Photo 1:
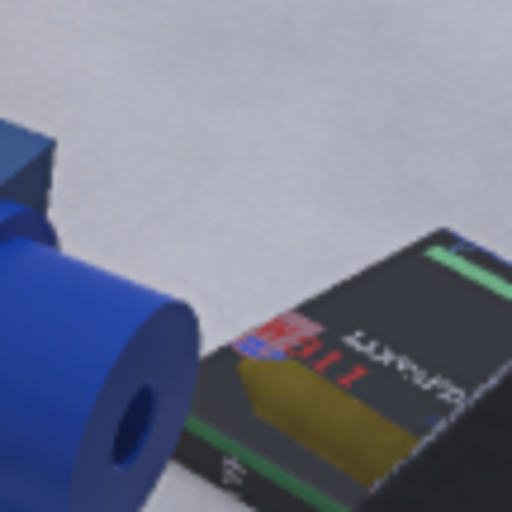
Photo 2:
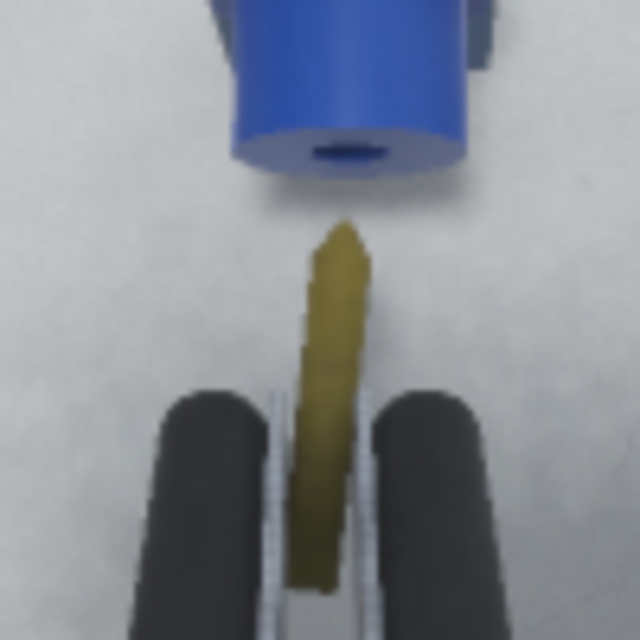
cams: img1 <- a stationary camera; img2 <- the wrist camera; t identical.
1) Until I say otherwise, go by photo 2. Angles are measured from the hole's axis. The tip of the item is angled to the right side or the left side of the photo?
It is angled to the right side.
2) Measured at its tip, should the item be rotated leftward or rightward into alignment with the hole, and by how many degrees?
Leftward, 6°
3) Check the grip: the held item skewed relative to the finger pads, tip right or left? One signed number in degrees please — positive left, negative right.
-6
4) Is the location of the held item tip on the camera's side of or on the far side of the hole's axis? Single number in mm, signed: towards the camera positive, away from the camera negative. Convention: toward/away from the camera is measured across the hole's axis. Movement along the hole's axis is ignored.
8.2
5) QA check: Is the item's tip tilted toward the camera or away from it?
The tip is tilted 9° toward the camera.
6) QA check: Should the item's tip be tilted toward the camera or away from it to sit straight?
The tip should be tilted 9° away from the camera.
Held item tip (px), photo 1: (241, 364)
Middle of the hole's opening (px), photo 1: (135, 426)
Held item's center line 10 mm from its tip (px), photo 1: (364, 445)
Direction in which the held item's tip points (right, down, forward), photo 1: [-0.74, -0.49, 0.46]
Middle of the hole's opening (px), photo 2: (349, 153)
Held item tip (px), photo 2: (345, 221)
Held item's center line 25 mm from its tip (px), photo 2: (311, 557)
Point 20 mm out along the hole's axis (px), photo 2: (350, 409)
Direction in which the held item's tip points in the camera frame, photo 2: [0.10, -0.99, 0.10]
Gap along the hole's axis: 7.0 mm
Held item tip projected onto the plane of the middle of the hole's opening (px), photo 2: (345, 129)
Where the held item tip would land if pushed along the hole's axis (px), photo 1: (149, 327)
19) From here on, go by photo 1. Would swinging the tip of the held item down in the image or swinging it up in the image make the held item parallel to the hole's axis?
Down
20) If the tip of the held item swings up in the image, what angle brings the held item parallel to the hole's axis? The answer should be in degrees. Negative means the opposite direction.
-11
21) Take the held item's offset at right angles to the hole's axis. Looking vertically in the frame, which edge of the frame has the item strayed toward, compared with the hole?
The top edge
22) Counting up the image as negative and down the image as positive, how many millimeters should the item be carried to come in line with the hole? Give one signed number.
+6.6 mm
